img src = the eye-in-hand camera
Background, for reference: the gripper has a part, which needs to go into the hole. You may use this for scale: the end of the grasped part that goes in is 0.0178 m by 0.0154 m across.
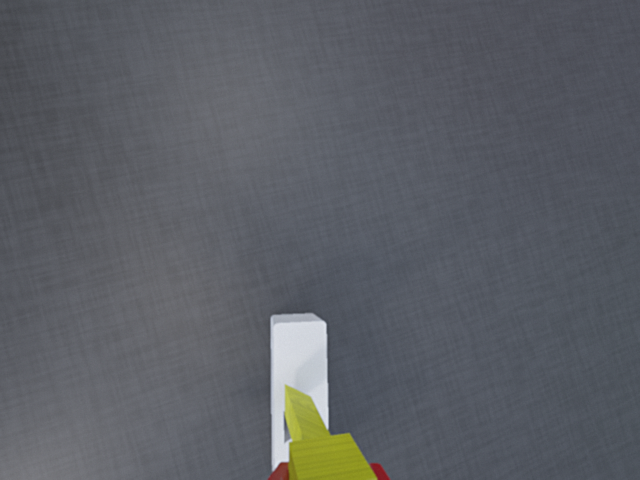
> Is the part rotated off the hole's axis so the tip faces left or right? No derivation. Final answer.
left
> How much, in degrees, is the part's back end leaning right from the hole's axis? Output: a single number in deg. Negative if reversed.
2
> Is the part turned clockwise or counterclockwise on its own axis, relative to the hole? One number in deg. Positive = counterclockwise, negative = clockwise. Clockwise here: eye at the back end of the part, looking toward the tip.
0
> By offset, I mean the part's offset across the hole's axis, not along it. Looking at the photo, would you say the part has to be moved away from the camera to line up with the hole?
Yes
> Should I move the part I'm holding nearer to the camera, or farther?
I should move it farther.
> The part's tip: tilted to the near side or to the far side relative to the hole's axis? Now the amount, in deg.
3 deg to the near side
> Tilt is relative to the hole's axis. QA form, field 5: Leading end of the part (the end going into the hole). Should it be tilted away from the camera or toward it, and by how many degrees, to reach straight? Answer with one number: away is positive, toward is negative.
3°
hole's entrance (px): (292, 426)
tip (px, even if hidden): (293, 397)
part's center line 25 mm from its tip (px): (301, 419)
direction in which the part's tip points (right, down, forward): [-0.23, 0.03, 0.97]
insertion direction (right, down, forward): [-0.18, 0.08, 0.98]
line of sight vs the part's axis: 25 deg
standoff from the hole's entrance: 3.6 mm
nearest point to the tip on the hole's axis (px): (293, 429)
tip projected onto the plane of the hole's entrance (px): (292, 395)
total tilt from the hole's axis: 4 deg
